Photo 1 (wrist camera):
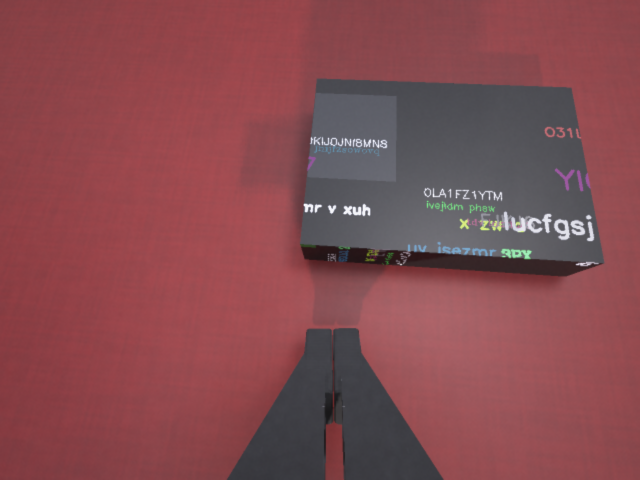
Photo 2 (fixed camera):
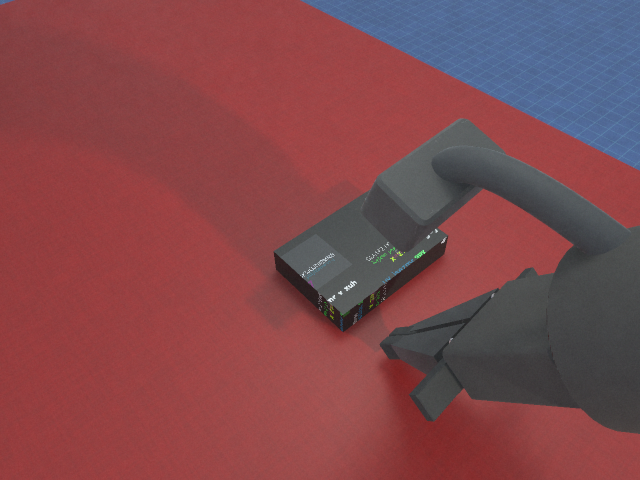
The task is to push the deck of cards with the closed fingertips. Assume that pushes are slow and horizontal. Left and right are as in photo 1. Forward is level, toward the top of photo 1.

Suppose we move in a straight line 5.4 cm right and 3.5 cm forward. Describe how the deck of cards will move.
It slides, and turns counterclockwise by about 15° (seen from above).

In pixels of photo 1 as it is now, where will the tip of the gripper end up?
(485, 236)
